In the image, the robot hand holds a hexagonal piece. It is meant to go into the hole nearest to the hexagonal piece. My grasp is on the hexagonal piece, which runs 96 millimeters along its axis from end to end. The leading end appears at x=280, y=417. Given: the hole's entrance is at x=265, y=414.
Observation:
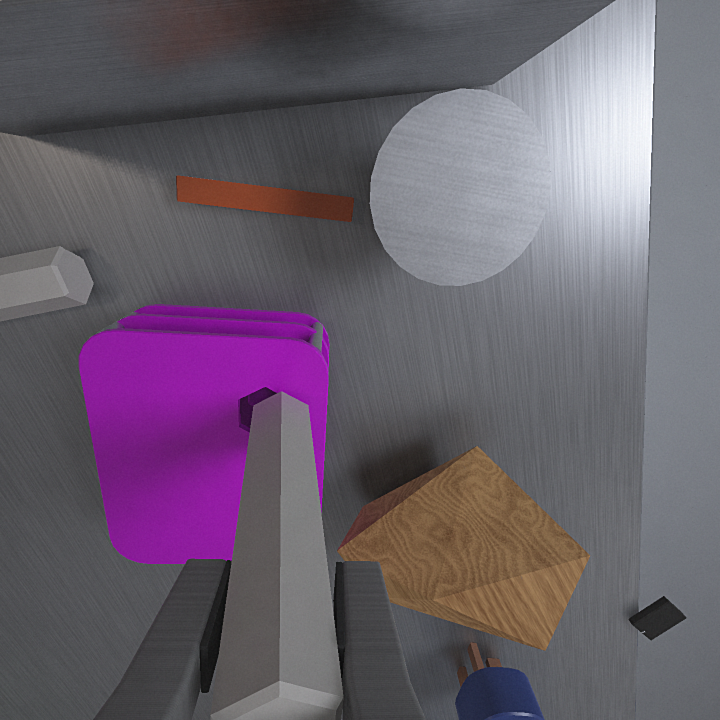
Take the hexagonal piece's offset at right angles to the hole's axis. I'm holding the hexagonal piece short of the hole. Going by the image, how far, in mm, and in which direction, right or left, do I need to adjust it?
5 mm, left

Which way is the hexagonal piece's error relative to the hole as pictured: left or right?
Right

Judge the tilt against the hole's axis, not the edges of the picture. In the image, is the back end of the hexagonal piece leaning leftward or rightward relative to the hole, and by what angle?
Rightward, 6°

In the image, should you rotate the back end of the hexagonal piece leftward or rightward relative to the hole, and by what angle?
Leftward, 6°

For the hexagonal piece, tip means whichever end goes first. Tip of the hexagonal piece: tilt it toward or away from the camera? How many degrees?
Toward, 2°

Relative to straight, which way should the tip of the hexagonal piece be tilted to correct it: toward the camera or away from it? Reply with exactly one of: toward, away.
toward
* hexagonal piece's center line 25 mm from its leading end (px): x=280, y=457
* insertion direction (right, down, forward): [-0.06, -0.37, 0.93]
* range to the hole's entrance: 15.5 cm
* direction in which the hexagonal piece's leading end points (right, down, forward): [-0.17, -0.36, 0.92]
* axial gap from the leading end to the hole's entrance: 1 mm
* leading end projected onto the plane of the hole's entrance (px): x=281, y=415
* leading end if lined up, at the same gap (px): x=265, y=416
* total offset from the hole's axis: 6 mm
